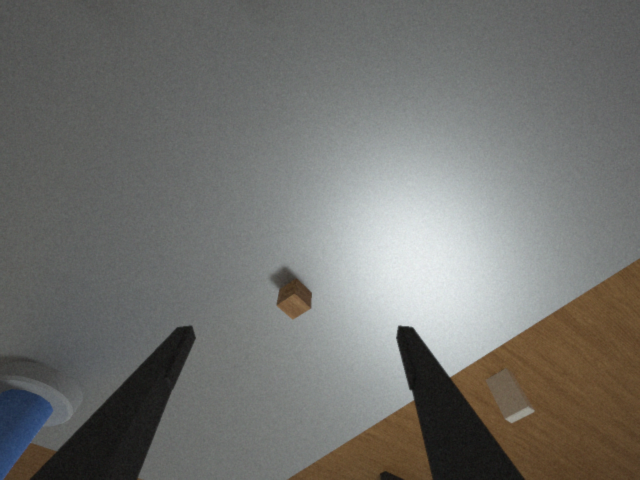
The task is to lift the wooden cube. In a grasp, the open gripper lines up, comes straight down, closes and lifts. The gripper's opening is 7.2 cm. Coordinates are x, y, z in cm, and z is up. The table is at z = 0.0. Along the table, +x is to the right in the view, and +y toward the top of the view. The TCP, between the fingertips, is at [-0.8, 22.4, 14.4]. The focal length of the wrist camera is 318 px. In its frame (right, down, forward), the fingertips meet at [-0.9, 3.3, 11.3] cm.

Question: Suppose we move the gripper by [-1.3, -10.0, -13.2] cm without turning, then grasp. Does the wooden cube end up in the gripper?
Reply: Yes

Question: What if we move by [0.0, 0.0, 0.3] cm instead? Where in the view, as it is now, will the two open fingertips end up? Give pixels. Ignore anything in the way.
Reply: [191, 338] and [398, 338]

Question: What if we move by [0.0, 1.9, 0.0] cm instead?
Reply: [182, 288] and [404, 288]
